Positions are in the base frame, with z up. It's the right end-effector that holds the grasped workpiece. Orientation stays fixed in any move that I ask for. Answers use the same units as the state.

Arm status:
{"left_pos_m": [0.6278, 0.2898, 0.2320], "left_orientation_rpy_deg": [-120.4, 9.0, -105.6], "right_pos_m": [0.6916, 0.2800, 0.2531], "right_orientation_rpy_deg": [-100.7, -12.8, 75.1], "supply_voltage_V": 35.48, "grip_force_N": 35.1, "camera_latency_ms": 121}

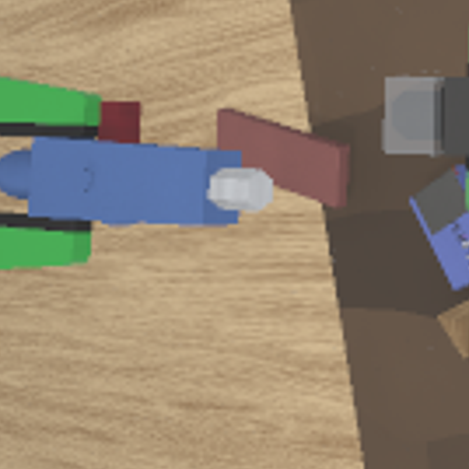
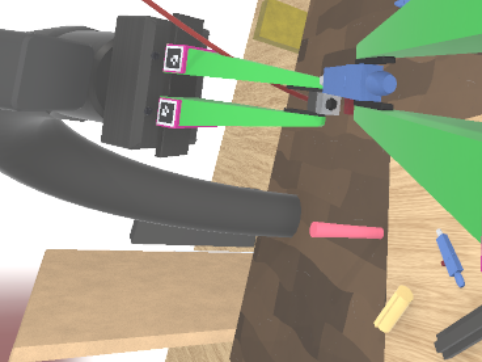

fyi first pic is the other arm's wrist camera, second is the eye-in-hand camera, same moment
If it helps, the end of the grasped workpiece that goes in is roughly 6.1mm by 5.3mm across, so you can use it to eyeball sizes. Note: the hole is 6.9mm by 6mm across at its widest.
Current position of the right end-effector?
[0.6916, 0.2800, 0.2531]
